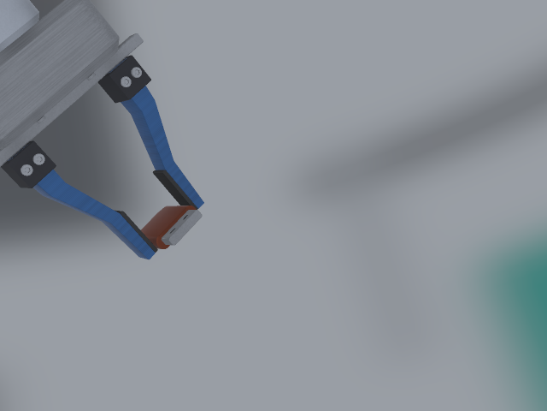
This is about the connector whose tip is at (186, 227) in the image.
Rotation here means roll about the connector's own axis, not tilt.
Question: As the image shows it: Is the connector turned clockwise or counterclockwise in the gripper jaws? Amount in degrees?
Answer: 0 degrees
